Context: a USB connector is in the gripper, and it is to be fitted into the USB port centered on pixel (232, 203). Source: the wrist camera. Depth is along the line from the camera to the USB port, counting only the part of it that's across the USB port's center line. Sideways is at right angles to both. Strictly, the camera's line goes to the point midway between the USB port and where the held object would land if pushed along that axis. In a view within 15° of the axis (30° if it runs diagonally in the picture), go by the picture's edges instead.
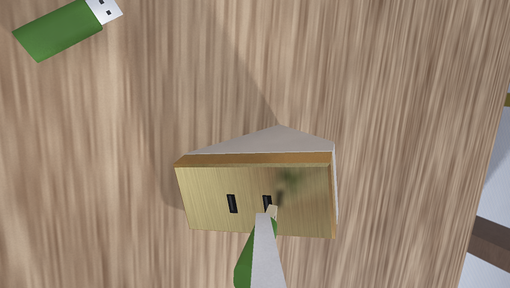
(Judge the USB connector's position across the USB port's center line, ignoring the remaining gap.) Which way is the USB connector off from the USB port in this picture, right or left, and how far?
Right, 22.0 mm
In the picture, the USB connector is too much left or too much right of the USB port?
Too much right
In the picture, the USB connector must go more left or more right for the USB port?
More left
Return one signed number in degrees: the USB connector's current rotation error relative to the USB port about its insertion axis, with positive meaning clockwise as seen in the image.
11.0
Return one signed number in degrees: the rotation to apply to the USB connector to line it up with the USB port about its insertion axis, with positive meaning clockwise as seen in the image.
-11.0
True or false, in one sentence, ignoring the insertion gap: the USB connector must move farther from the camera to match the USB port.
True, it must move farther from the camera.
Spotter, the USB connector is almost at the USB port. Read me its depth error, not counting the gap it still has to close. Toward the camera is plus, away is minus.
+13.0 mm
